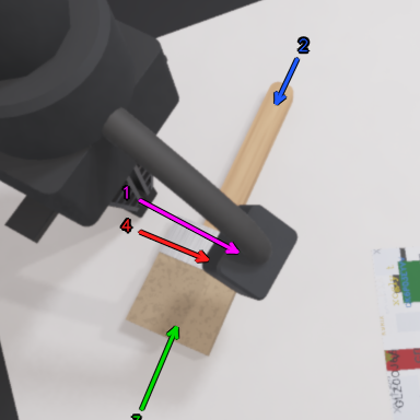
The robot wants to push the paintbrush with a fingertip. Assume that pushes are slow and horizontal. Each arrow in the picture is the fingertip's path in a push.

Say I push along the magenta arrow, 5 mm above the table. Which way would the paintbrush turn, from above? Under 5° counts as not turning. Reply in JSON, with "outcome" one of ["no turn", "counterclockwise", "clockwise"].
{"outcome": "counterclockwise"}
